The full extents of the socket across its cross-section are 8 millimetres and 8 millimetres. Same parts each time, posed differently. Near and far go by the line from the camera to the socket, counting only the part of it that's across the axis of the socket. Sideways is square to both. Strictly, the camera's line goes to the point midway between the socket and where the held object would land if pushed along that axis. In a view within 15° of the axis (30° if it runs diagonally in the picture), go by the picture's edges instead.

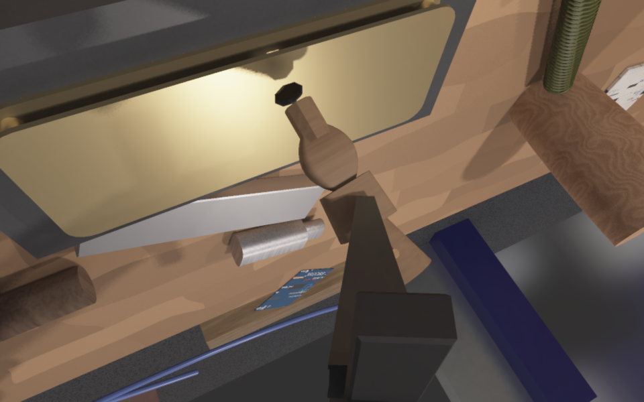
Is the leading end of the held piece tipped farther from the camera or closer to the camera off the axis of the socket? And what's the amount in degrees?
27.4° closer

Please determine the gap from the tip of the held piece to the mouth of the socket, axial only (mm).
8.0

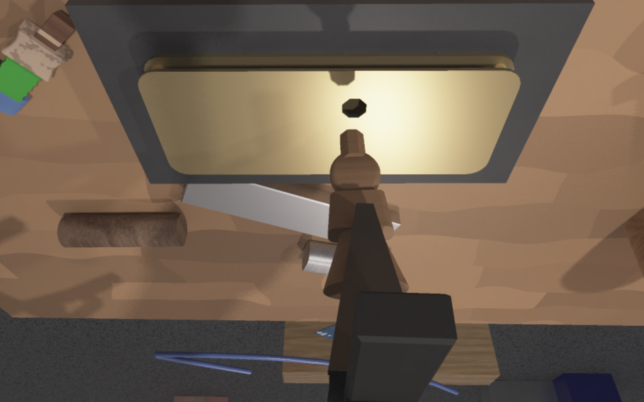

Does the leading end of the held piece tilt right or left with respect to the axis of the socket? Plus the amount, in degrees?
1.6° left

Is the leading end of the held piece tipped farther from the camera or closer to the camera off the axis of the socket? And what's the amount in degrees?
0.3° farther

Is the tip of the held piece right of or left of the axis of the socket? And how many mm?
1.5 mm left

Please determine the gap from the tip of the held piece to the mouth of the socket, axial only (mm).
15.0

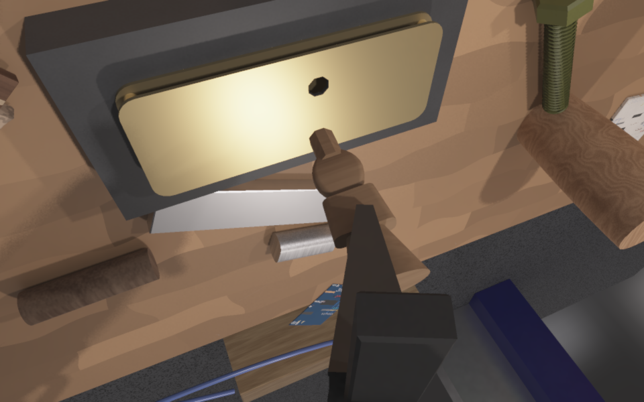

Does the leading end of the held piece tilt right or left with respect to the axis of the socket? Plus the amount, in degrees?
5.0° right

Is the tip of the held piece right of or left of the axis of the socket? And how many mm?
9.0 mm left

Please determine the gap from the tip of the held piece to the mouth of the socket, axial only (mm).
35.3

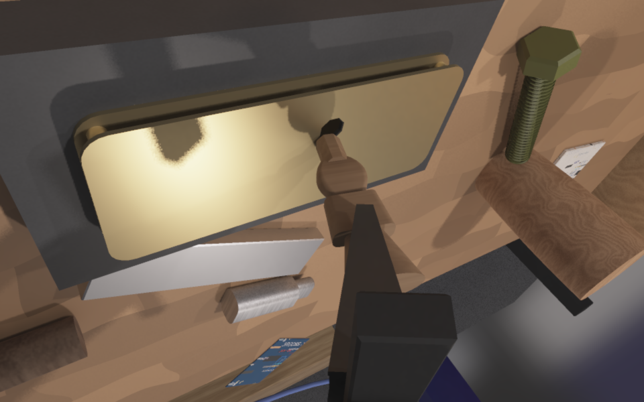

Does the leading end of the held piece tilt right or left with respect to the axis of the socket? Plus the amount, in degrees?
12.0° right

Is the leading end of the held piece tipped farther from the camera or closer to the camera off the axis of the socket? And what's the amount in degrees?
9.8° farther

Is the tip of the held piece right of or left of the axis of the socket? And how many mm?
3.9 mm left

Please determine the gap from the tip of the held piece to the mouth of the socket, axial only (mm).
1.2

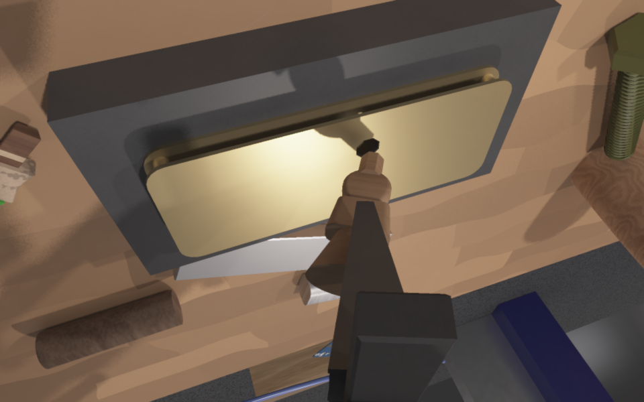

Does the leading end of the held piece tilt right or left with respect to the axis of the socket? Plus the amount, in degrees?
21.4° right

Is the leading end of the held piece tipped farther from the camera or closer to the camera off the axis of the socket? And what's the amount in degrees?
26.5° farther

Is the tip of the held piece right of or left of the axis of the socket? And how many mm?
0.8 mm left

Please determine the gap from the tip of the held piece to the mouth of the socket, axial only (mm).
5.0

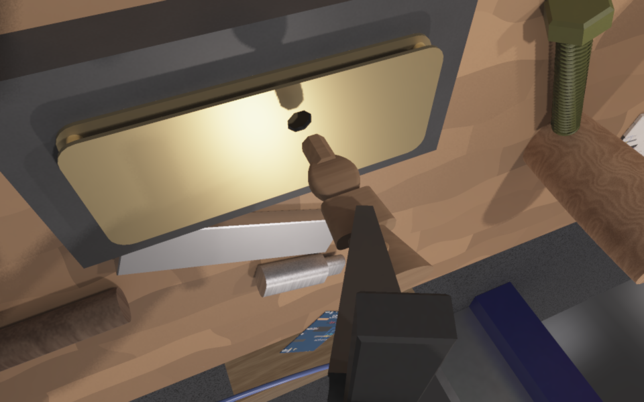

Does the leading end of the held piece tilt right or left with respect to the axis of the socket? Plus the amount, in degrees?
0.0°

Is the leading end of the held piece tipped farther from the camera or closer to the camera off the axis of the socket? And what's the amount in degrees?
0.0°

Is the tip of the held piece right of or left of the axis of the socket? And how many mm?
0.0 mm

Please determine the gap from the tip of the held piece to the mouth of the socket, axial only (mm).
11.3

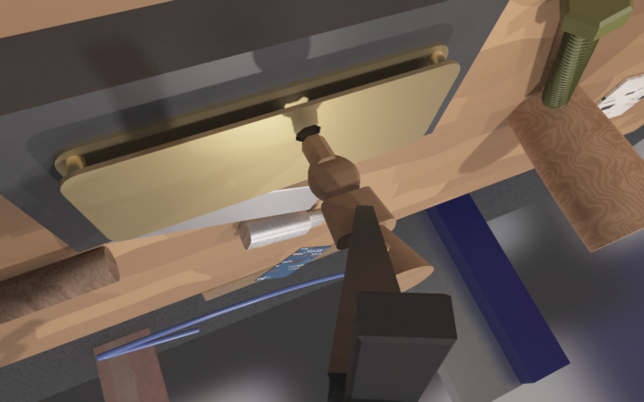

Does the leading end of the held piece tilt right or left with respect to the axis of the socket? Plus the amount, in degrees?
3.9° left

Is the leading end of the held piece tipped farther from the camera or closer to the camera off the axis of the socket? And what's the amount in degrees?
14.5° farther

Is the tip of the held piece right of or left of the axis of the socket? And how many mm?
0.1 mm left

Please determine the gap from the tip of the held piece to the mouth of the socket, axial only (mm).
3.9

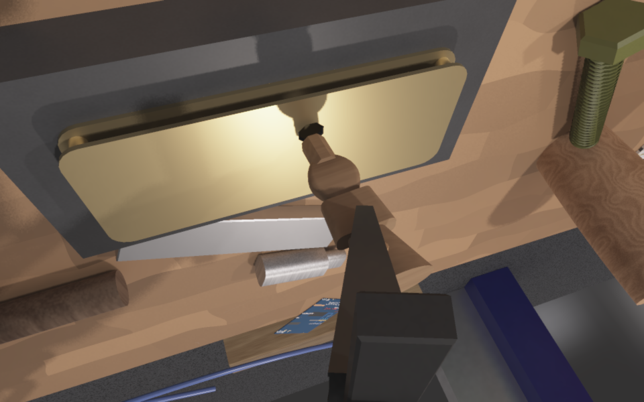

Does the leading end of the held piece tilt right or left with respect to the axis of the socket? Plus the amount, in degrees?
5.1° left

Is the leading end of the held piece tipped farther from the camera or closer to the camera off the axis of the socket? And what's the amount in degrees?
3.3° farther

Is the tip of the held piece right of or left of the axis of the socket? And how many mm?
0.9 mm left

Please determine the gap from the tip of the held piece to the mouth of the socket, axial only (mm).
3.3
